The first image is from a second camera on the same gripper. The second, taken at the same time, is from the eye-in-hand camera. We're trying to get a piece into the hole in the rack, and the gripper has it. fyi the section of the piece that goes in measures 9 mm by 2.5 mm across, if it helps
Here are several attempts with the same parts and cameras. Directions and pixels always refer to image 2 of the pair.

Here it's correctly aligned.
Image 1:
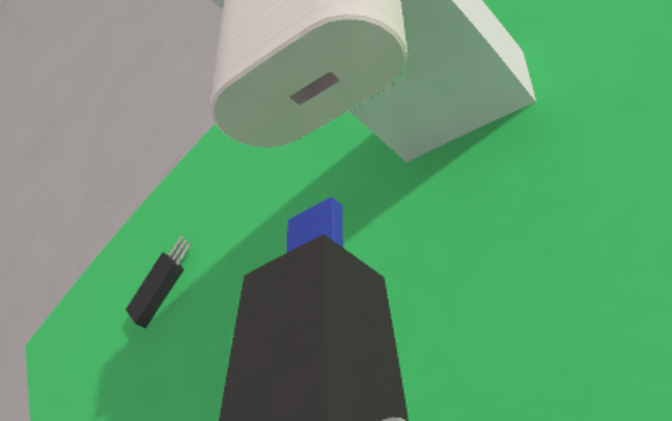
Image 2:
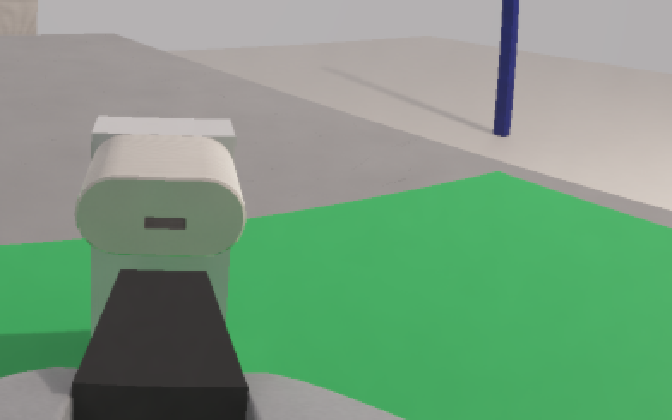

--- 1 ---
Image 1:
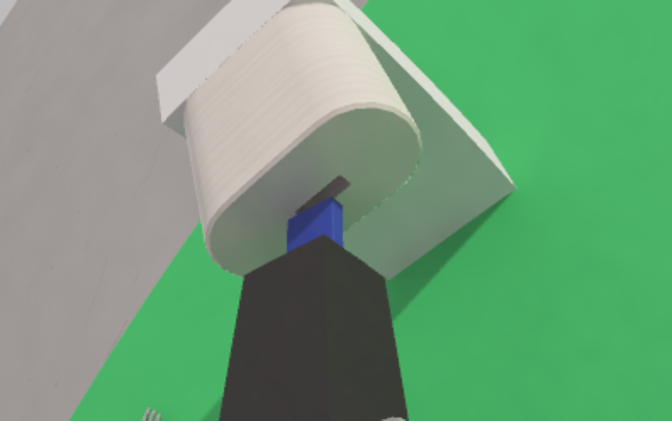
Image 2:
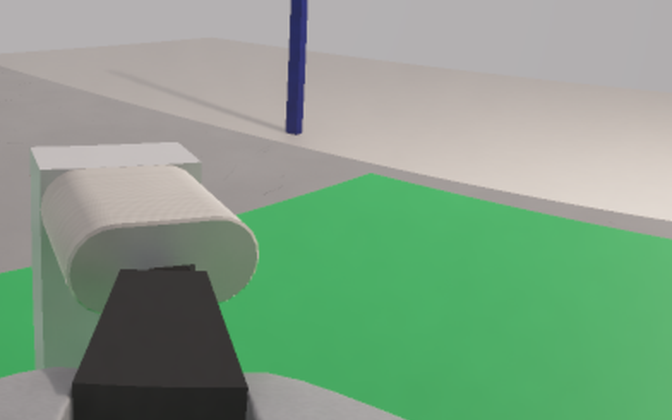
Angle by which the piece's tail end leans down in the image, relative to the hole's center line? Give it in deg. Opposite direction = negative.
0.3
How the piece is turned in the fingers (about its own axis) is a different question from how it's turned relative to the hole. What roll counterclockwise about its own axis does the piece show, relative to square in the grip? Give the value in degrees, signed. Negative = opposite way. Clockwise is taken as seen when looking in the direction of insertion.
0.0
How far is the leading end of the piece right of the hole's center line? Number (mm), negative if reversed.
-2.0
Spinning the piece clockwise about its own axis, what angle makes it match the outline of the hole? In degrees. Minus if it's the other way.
0.0
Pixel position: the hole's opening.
[171, 272]
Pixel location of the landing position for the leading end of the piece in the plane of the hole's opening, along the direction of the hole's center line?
[161, 273]

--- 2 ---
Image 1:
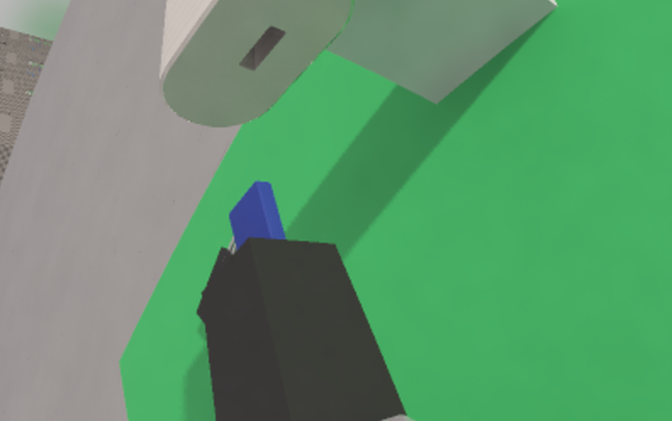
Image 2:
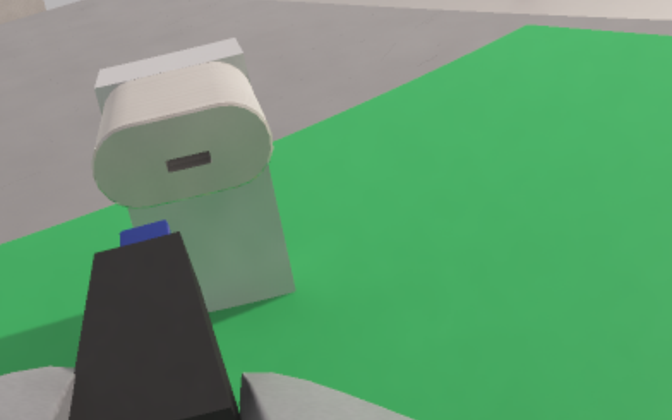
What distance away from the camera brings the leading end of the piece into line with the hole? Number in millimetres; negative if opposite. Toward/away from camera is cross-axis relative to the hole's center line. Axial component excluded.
-5.0
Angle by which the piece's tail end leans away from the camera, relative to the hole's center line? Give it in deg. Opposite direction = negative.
11.8
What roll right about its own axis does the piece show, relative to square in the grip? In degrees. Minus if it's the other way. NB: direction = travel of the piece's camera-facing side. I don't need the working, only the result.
-17.4
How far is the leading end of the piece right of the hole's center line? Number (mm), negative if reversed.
-9.1
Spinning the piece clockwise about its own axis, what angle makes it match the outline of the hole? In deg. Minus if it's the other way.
3.0
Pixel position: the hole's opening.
[188, 161]
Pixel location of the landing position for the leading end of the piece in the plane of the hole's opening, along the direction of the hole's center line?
[146, 185]
